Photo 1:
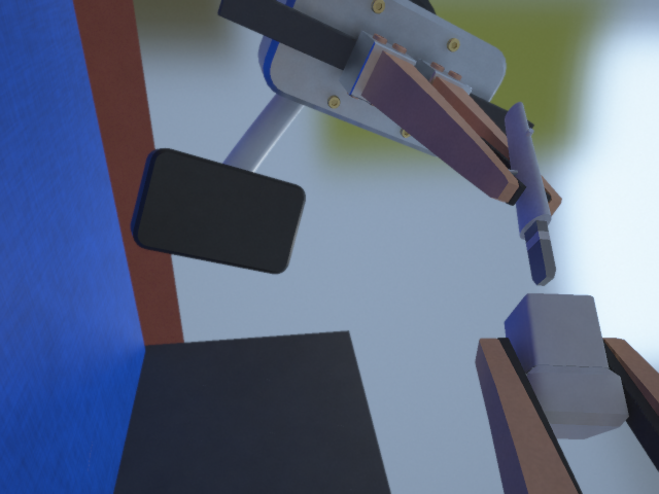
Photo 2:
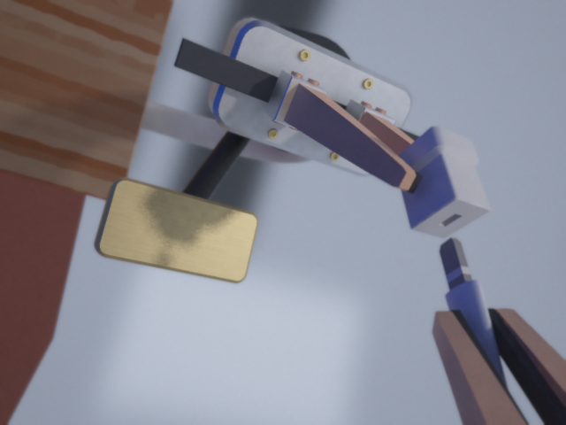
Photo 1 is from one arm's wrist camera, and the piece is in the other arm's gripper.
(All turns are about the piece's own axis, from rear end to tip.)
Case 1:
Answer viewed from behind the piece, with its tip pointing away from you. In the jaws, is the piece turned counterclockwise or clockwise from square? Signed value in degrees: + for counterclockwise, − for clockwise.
-21
